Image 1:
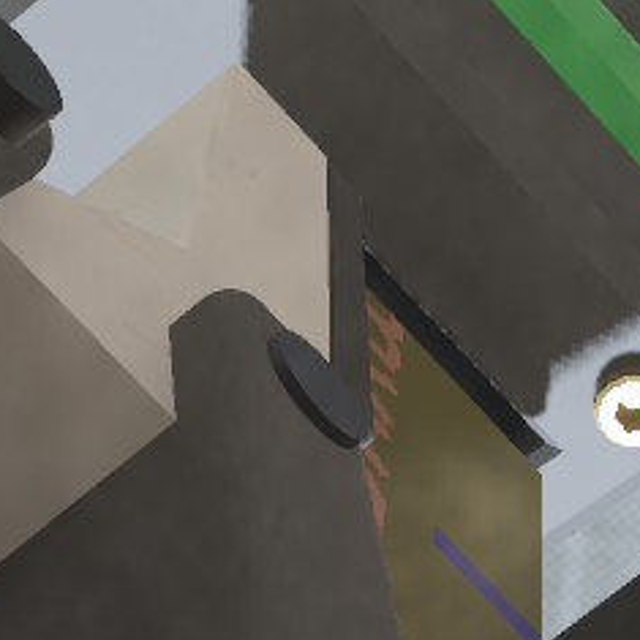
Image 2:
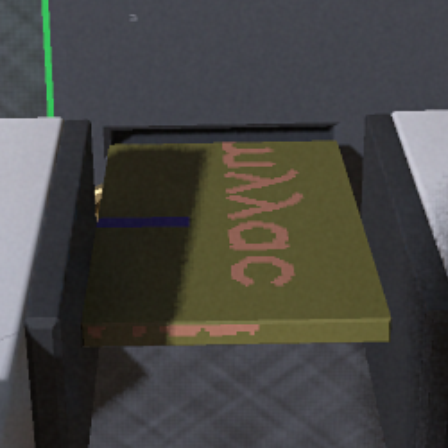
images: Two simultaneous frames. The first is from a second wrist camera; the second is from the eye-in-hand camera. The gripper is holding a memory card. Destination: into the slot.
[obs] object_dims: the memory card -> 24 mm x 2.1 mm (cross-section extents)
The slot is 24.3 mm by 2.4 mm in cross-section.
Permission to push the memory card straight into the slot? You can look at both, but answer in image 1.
Yes. It's lined up and straight, so push it straight in.
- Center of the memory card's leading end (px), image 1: (388, 334)
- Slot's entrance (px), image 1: (391, 312)
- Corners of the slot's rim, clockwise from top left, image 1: (232, 172), (265, 147), (546, 449), (513, 471)
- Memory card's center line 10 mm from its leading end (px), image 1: (378, 427)
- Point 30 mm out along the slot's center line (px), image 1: (356, 623)
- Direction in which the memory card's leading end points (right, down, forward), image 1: [0.12, -0.34, 0.93]
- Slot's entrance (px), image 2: (222, 140)
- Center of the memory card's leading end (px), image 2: (223, 151)
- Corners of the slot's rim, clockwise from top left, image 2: (109, 132), (334, 128), (334, 149), (110, 153)
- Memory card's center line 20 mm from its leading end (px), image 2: (230, 251)
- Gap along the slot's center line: 2.6 mm
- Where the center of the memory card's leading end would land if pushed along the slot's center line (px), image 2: (222, 140)
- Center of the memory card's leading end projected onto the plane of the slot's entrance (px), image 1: (391, 312)

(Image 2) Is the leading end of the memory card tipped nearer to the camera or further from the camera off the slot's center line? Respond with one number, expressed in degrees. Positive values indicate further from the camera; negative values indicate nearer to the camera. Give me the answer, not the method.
0
